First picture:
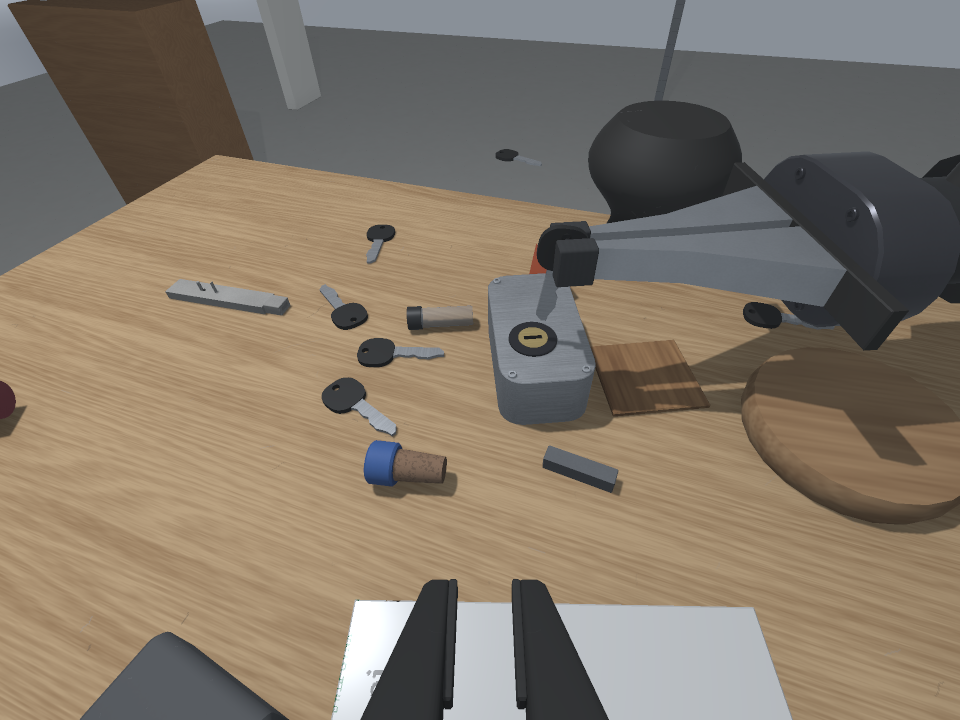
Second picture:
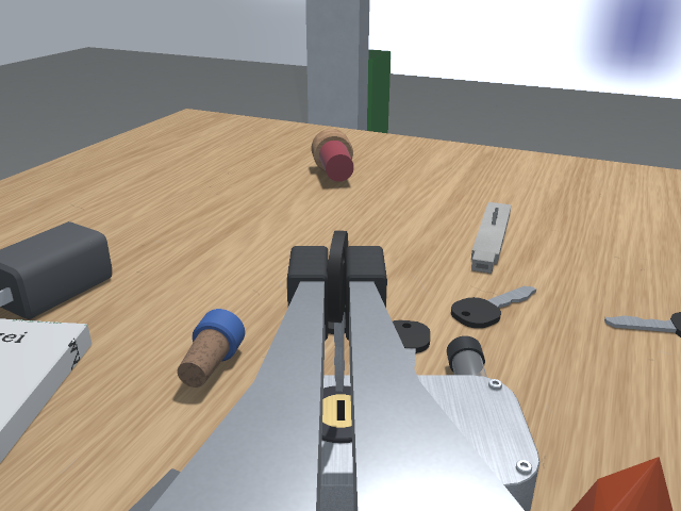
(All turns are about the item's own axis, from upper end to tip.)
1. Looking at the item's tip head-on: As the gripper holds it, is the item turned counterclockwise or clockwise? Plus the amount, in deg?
counterclockwise, 7 deg
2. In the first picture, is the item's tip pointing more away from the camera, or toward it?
away
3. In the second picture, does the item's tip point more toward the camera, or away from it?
away
